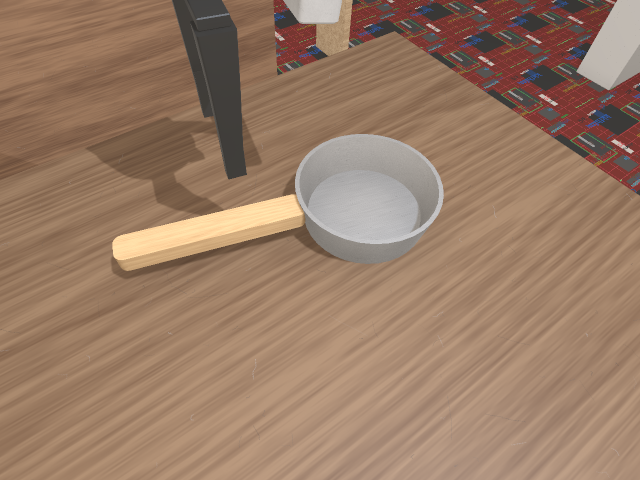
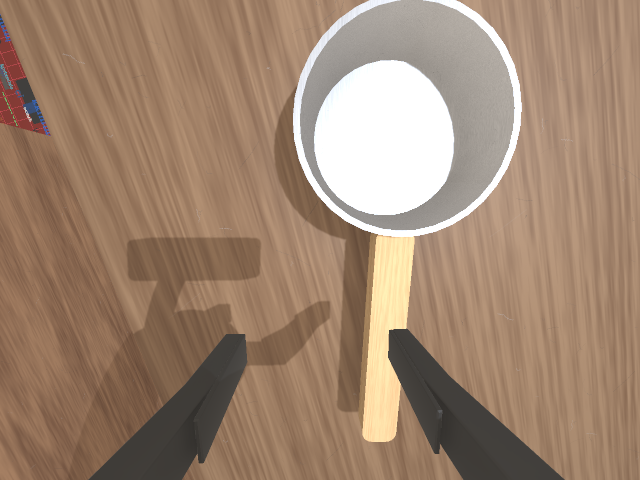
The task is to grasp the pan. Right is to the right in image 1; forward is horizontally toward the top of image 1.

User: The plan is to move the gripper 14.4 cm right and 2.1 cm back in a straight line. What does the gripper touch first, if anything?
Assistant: Nothing
